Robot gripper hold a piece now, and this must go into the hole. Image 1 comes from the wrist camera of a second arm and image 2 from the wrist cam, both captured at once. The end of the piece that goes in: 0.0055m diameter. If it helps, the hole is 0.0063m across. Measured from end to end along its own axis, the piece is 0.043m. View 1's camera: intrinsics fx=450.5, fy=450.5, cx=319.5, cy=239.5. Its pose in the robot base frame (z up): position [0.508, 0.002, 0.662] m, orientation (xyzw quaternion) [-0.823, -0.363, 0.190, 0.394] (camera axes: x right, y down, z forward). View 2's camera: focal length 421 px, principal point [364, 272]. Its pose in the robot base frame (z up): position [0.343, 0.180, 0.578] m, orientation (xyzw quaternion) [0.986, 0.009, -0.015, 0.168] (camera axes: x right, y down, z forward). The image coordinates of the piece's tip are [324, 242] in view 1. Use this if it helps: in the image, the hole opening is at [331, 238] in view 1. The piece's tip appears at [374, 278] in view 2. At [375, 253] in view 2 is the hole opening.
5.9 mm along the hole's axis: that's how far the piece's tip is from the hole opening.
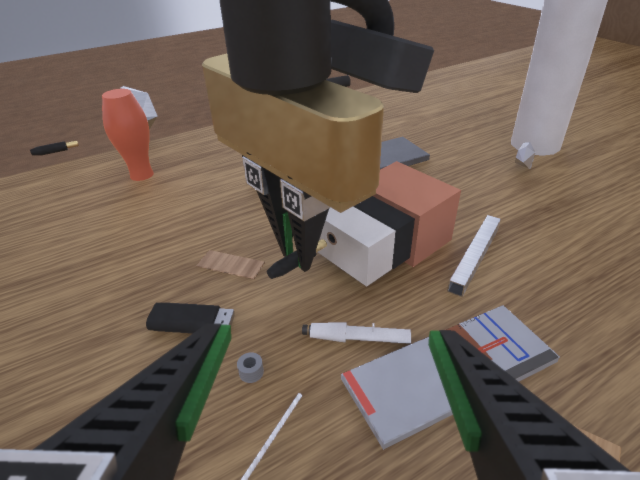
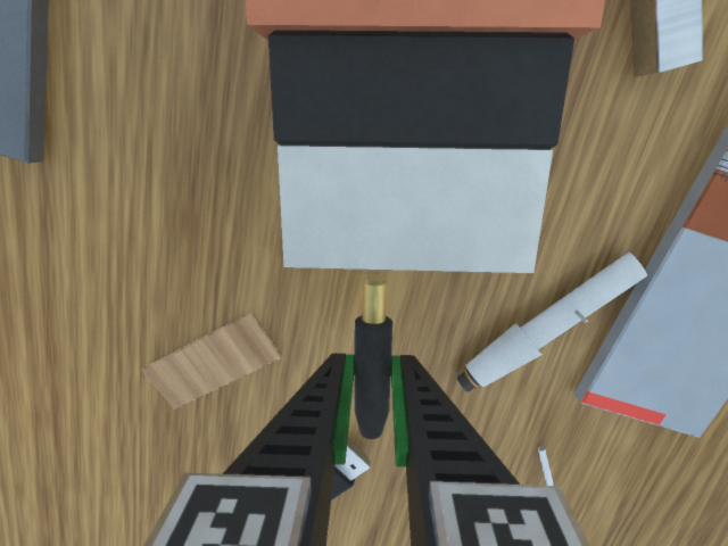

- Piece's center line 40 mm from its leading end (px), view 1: [273, 272]
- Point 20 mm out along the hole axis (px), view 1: [307, 252]
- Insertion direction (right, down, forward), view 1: [0.75, -0.43, 0.51]
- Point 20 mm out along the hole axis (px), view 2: [373, 333]
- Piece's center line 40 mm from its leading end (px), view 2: [371, 422]
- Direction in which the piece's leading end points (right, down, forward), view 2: [0.01, -0.94, -0.33]
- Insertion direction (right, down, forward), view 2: [0.01, -0.94, -0.33]
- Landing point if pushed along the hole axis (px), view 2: [375, 253]
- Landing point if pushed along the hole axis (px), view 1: [331, 238]
